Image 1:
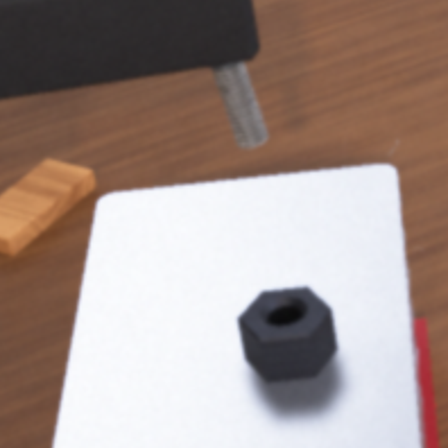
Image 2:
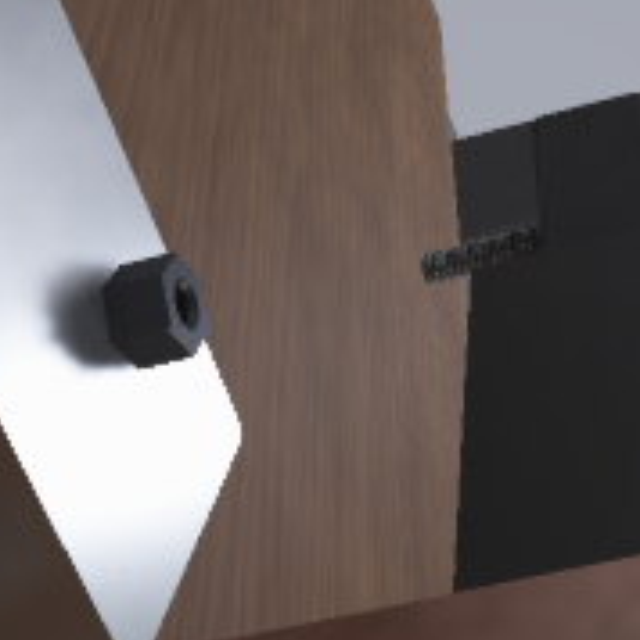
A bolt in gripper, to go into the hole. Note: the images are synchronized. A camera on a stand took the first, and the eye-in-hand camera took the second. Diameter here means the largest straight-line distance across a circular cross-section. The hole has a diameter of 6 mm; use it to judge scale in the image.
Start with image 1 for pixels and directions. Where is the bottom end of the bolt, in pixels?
(253, 140)

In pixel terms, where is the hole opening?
(283, 311)

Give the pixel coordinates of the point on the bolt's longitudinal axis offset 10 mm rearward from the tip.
(233, 83)

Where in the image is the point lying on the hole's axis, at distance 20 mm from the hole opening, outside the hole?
(266, 211)

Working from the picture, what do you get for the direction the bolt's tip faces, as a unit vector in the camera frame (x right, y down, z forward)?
[0.22, 0.82, 0.52]

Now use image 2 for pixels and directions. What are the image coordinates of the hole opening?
(186, 303)

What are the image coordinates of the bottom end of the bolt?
(427, 270)

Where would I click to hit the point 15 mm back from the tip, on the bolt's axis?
(524, 246)

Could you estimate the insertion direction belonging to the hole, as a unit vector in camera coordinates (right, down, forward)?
[-0.96, 0.24, 0.13]

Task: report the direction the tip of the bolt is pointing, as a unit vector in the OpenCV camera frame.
[-0.93, 0.24, 0.28]

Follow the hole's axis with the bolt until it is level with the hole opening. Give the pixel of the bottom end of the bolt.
(197, 325)

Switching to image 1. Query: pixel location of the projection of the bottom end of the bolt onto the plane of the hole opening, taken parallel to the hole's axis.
(285, 325)

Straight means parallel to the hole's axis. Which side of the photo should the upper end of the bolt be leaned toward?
The right.

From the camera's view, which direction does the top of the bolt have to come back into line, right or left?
Right

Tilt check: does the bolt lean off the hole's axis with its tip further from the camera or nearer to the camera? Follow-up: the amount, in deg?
Nearer, 4.6°

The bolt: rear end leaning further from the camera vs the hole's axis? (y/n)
Yes

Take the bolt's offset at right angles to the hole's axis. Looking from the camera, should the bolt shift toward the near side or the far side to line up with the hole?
Far side

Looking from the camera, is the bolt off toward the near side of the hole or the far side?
Near side
